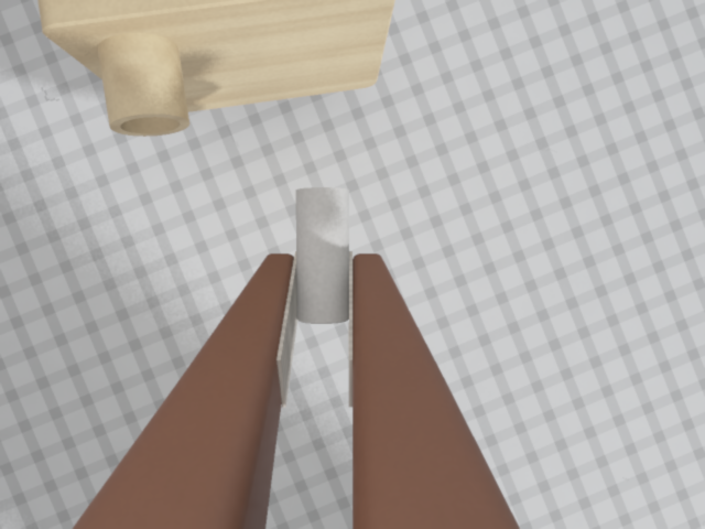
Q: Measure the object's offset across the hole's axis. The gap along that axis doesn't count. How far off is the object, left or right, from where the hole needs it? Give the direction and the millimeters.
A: 30.3 mm right
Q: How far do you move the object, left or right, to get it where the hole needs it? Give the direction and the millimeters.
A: 30.3 mm left
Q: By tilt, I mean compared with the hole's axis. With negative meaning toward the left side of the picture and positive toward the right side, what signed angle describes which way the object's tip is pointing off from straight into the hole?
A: +8°
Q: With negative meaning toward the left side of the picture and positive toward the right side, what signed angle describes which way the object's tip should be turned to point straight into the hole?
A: -8°
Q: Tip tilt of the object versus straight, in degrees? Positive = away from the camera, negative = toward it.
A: -3°
